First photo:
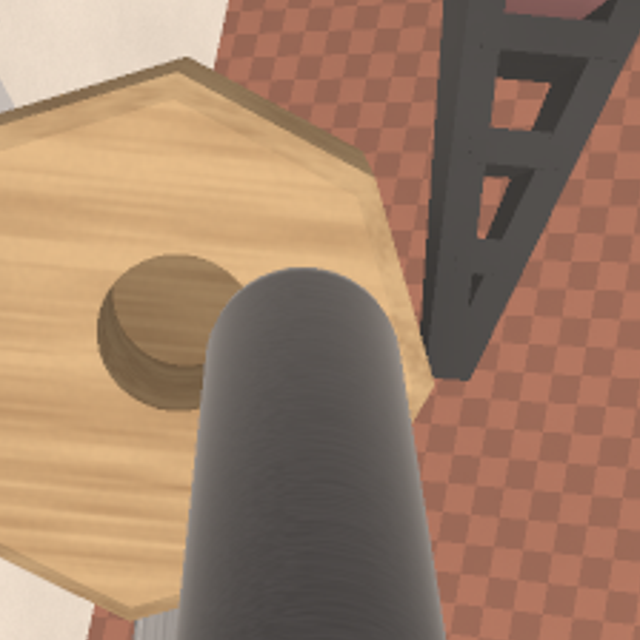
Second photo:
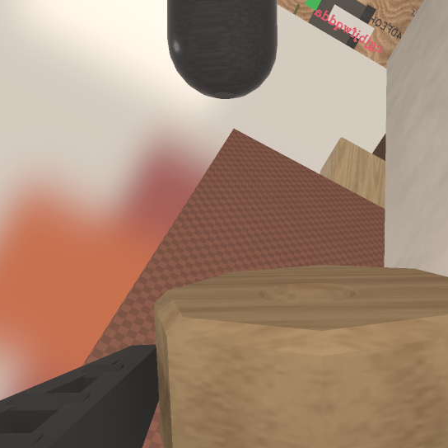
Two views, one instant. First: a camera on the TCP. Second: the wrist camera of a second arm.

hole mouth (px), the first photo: x=177, y=333
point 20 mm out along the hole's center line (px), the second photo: x=305, y=151
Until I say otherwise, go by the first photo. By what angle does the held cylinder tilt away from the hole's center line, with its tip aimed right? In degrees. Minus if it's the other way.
1
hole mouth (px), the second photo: x=308, y=292
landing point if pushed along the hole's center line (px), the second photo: x=231, y=304
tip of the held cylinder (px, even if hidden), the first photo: x=302, y=330
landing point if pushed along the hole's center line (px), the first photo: x=295, y=266
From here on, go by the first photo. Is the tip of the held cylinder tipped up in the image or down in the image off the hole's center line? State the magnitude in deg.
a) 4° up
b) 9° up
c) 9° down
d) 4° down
b
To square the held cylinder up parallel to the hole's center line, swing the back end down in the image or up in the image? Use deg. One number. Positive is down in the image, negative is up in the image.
-9
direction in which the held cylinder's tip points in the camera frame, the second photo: [0.02, 1.00, -0.05]
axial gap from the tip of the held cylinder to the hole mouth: 26.6 mm
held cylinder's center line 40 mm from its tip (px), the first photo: x=308, y=595
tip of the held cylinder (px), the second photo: x=224, y=95
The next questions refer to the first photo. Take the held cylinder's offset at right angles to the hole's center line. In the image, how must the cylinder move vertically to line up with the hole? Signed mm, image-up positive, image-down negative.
-6.0 mm
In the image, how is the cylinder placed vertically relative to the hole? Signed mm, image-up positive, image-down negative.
+6.0 mm
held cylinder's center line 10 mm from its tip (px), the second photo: x=223, y=18
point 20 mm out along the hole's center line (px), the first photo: x=165, y=388
